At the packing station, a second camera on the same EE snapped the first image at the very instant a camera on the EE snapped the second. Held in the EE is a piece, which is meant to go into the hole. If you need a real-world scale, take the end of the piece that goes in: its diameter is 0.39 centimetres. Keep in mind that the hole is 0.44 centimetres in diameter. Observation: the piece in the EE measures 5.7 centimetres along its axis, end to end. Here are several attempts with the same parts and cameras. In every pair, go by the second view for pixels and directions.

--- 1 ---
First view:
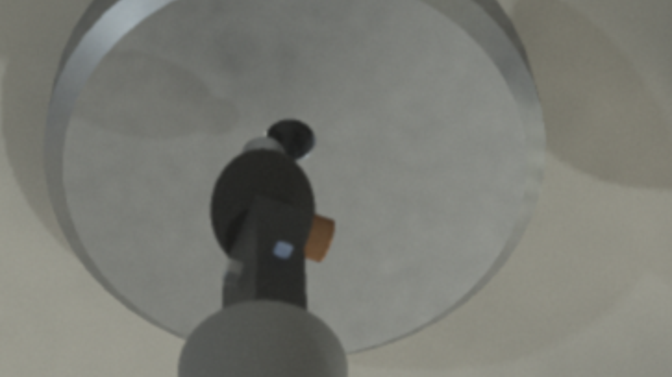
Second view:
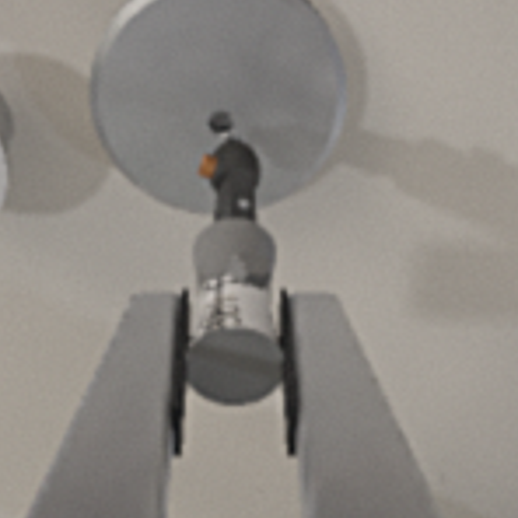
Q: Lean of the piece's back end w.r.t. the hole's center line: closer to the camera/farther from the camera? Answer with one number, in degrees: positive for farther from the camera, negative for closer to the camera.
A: +7

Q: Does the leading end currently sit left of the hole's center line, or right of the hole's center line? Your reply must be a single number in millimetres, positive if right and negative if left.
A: +2

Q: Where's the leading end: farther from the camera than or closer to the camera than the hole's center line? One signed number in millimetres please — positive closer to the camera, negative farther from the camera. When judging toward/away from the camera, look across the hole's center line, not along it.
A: -2
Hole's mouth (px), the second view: (221, 123)
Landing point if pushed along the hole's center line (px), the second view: (234, 133)
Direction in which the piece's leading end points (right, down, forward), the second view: [0.00, -0.45, 0.89]

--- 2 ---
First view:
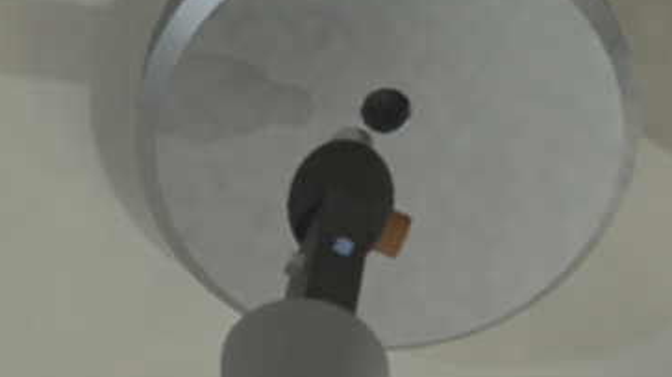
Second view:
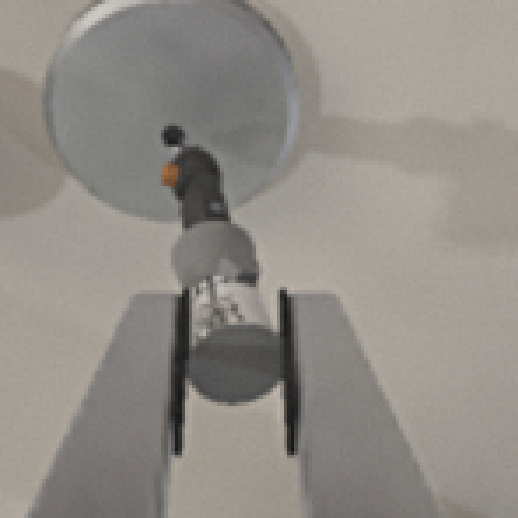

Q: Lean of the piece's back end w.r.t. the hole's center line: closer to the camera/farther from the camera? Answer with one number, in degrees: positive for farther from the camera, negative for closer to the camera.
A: -2

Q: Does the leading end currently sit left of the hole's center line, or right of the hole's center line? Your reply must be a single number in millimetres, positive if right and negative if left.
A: +3

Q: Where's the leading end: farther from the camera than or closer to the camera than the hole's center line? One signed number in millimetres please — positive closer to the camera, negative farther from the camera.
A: +1
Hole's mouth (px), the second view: (173, 136)
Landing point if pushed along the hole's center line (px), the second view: (191, 136)
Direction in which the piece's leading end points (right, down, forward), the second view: [-0.14, -0.43, 0.89]

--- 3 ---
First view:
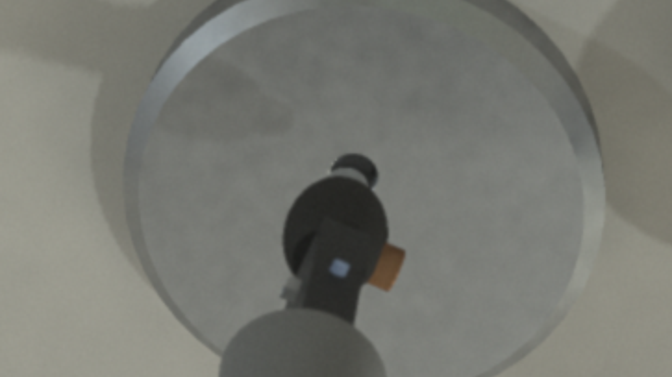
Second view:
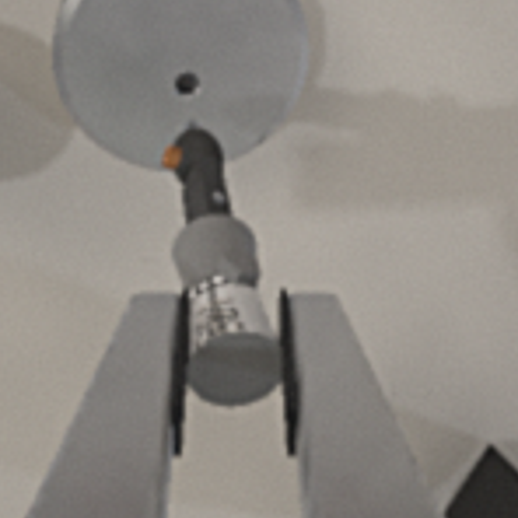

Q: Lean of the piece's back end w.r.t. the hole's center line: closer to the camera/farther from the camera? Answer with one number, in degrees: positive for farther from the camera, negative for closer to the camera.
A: +3

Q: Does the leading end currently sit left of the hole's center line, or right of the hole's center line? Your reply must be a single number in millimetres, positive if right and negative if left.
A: -1

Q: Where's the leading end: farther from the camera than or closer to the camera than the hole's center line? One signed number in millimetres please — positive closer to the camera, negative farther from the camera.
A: -4
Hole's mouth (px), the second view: (187, 84)
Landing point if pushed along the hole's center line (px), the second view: (186, 105)
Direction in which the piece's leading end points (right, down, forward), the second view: [-0.13, -0.50, 0.85]

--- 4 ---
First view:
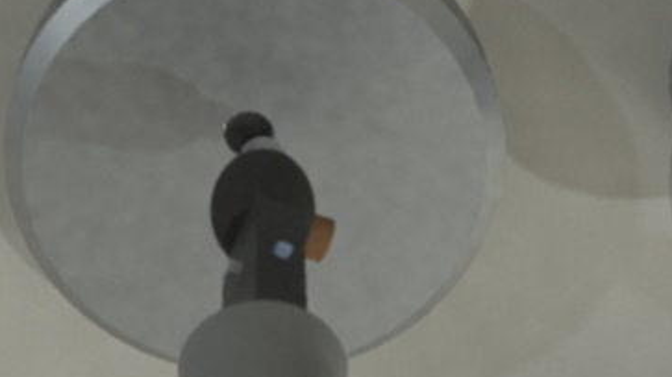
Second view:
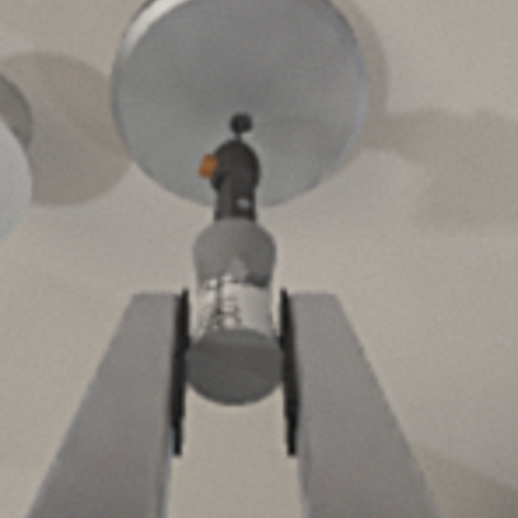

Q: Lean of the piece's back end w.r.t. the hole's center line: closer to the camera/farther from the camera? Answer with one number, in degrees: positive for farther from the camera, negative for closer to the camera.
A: 0

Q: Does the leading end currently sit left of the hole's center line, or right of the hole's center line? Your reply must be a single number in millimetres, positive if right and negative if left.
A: -1

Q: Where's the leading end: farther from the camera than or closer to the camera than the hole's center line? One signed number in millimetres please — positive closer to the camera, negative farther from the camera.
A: -1
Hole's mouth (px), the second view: (241, 125)
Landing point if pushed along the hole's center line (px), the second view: (234, 128)
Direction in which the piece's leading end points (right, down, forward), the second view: [0.00, -0.45, 0.89]

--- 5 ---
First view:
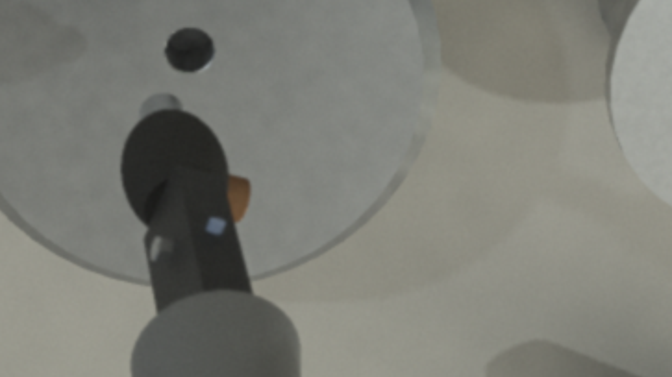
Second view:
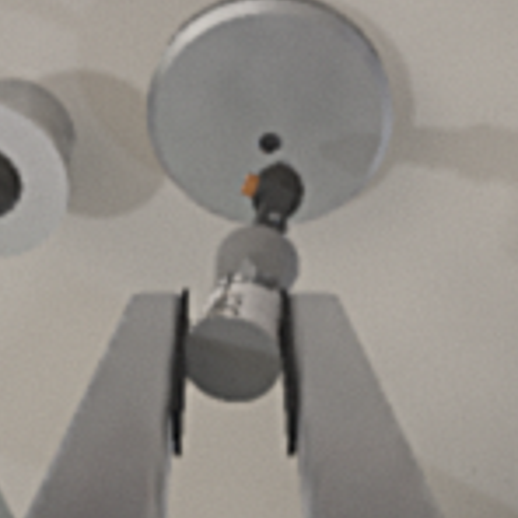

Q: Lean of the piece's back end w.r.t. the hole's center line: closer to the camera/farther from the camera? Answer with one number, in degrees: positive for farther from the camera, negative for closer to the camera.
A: -3

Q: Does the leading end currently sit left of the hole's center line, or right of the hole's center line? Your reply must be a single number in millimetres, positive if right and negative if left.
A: +3

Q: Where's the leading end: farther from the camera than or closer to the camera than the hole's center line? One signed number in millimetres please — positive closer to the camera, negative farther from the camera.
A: 0
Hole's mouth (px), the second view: (270, 143)
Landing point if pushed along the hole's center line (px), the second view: (285, 143)
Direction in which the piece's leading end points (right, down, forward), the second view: [0.16, -0.36, 0.92]
